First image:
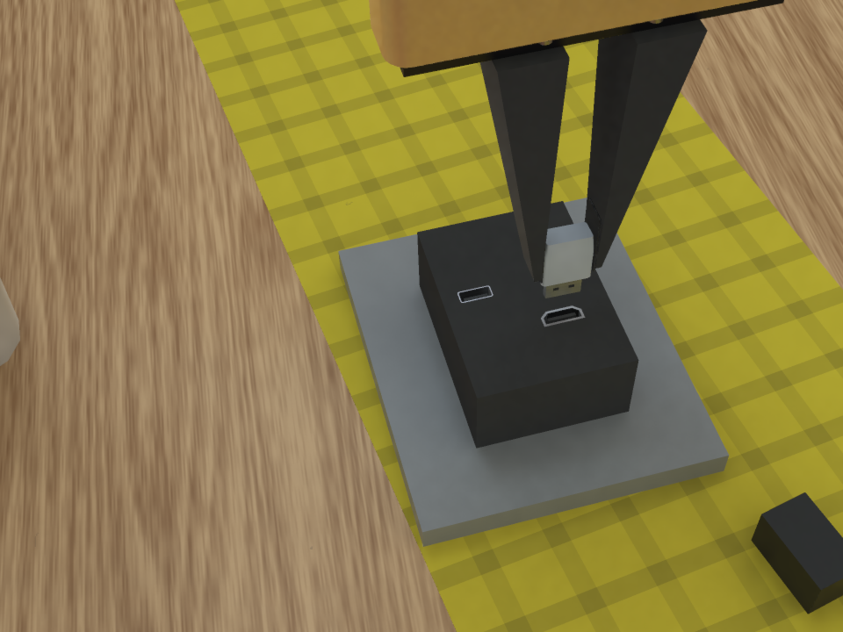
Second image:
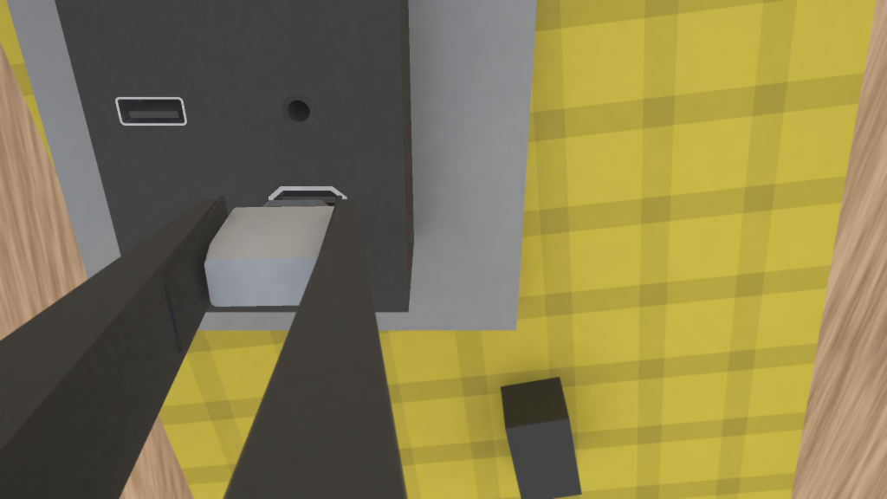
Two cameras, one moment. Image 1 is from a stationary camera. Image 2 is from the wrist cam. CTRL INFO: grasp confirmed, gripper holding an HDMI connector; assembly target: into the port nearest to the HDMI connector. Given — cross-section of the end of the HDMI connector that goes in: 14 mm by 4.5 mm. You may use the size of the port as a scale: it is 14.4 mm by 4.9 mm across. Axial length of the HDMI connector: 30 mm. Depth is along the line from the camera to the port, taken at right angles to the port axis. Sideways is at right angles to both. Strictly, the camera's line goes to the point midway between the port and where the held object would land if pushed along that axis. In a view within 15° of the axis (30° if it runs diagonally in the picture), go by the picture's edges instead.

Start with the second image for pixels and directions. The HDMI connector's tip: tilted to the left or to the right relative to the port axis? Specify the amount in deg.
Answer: 0°
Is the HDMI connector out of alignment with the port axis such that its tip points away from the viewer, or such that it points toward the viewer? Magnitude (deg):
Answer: 4° away
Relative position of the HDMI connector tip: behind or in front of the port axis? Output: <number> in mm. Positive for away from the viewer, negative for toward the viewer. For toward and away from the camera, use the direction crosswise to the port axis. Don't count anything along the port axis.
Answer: -2.8
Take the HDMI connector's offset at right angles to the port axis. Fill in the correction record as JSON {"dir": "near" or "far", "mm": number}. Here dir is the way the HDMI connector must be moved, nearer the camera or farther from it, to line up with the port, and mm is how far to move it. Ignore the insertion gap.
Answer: {"dir": "far", "mm": 2.8}
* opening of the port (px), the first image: (561,315)
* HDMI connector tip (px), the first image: (560,291)
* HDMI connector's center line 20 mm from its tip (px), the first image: (564,253)
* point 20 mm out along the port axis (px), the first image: (565,281)
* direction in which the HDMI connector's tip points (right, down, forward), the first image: [0.01, 0.68, 0.73]
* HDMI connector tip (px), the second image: (296,210)
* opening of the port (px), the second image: (308,201)
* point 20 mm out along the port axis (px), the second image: (289,246)
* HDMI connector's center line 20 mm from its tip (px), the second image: (276,254)
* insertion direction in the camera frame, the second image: [0.00, -0.48, 0.88]
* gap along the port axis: 11.0 mm
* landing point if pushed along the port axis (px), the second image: (306,187)
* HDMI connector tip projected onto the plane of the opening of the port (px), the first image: (559,309)
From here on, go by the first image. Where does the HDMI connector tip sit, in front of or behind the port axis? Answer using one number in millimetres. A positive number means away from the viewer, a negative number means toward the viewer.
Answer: 2.8
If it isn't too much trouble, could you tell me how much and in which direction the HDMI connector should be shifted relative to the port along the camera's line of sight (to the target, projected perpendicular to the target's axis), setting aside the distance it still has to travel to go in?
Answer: 2.8 mm toward the camera
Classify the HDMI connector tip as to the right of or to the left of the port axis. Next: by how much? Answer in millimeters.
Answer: 1.3 mm left
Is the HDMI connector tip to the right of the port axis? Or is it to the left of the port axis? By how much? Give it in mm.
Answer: 1.3 mm left
